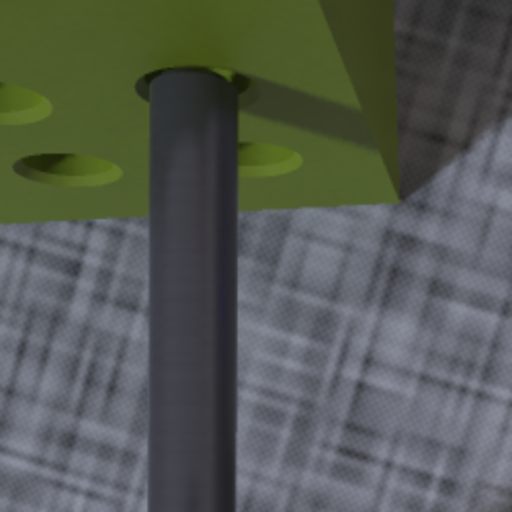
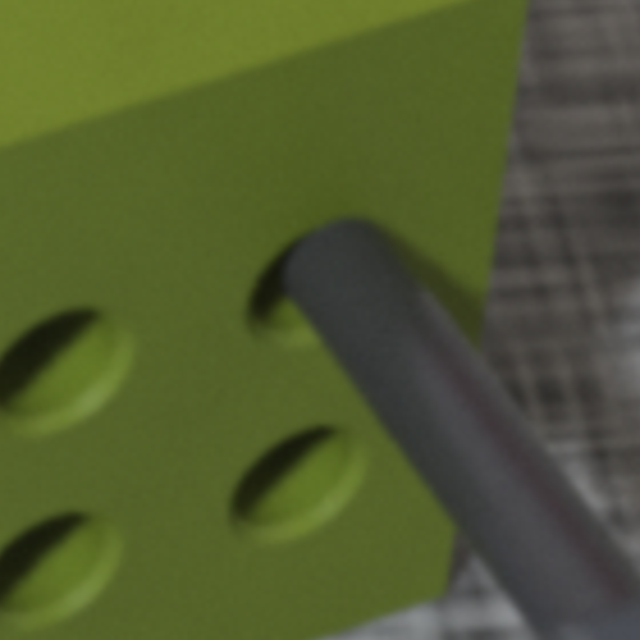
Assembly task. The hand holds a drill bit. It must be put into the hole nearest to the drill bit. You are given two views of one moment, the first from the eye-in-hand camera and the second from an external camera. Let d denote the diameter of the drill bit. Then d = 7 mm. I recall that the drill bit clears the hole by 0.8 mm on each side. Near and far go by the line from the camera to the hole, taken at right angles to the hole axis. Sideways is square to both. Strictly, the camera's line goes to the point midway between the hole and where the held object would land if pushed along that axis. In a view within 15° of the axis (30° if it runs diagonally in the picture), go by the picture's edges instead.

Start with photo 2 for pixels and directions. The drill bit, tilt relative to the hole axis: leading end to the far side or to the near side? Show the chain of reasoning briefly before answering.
Leading end at (329, 255)
30 mm back along its center line: (570, 580)
If it were straight, that would be at (584, 591)
The difference has a component of 16.1 px to the near side
At about 9.55 px/mm, that's 16.1 / 9.55 = 1.7 mm
Its rear end leans asin(1.7 / 30) = 3° that way, so its leading end points to the far side
Answer: Far side
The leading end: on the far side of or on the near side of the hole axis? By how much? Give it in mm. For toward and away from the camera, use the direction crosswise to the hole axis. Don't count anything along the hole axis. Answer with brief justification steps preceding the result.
Photo 2: leading end at (329, 255), hole at (318, 285)
Photo 1: leading end at (194, 82), hole at (198, 90)
Let g be the gap along the axis, d the offset away from photo 2's camera, and s the offset to the right in photo 2
s ≈ 1.6 mm
In photo 2 it looks -1.0 mm out along the axis: 0.8 g + 0.61 d = -1.0
In photo 1 it looks -0.3 mm across the axis (right is positive): 0.69 d + 0.72 s = -0.3
Solving: g = 0.4 mm, d = -2.1 mm
Answer: Near side, 2.1 mm
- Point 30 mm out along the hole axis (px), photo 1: (213, 464)
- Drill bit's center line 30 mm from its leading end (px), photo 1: (192, 463)
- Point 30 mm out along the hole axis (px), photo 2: (570, 620)
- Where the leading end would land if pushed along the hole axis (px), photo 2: (327, 252)
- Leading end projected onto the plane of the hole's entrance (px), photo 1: (194, 78)
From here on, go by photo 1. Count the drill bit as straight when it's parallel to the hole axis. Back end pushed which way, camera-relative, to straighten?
Away from the camera.
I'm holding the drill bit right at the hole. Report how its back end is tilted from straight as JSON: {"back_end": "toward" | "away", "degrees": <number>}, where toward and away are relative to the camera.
{"back_end": "toward", "degrees": 2}
